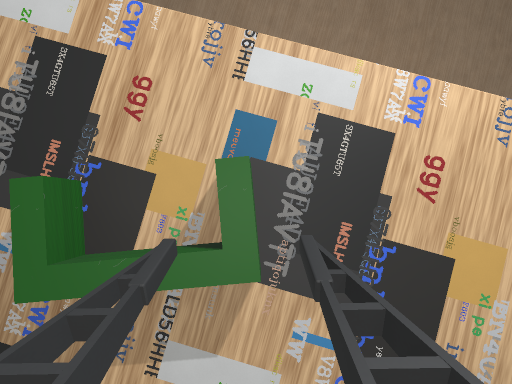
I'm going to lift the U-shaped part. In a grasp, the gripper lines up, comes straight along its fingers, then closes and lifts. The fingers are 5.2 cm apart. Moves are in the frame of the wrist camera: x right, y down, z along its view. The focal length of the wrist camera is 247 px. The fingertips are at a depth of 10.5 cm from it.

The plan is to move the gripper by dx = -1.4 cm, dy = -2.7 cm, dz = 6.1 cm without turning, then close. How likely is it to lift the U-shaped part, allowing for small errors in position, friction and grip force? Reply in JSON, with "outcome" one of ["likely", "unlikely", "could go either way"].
{"outcome": "likely"}
